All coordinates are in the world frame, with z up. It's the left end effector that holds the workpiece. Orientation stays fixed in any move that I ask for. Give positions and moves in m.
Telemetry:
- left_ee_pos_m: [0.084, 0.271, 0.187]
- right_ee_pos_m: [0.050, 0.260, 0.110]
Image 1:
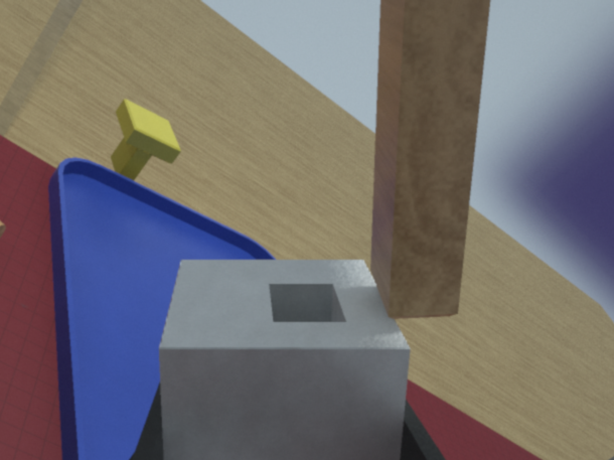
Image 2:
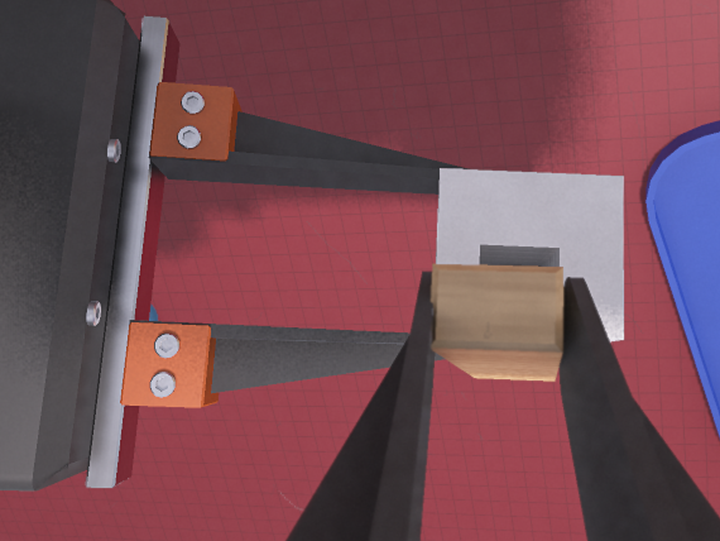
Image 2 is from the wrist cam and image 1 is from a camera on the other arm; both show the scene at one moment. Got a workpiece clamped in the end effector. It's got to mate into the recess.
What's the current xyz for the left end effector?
[0.084, 0.271, 0.187]
